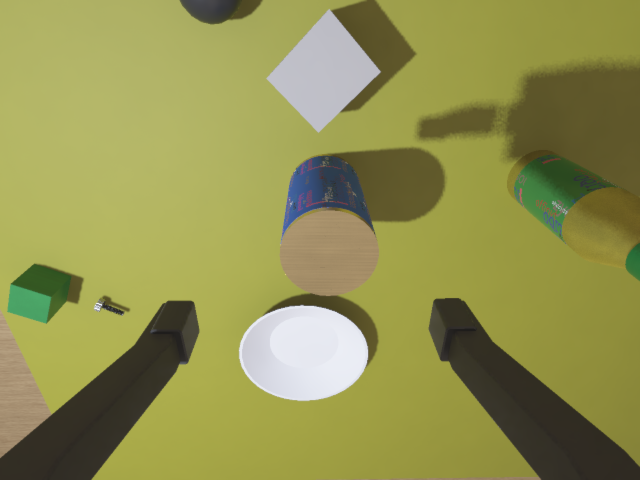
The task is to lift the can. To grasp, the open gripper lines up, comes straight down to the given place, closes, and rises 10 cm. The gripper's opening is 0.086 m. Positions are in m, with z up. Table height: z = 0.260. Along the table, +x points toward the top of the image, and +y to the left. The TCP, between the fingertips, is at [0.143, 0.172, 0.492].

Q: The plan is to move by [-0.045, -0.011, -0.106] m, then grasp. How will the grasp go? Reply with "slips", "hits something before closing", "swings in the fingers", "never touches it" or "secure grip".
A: never touches it

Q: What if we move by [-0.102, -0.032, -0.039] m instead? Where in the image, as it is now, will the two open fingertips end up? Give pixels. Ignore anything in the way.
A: [296, 409] and [443, 407]

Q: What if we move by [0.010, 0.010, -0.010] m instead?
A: [173, 277] and [400, 275]

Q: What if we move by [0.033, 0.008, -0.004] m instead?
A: [161, 232] and [415, 230]

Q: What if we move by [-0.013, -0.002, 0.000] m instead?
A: [208, 343] and [431, 341]

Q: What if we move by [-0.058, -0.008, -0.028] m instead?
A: [244, 371] and [415, 369]

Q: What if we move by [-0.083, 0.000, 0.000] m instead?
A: [224, 455] and [406, 452]

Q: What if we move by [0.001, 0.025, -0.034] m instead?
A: [160, 265] and [354, 264]

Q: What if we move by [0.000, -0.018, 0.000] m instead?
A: [247, 316] and [479, 314]
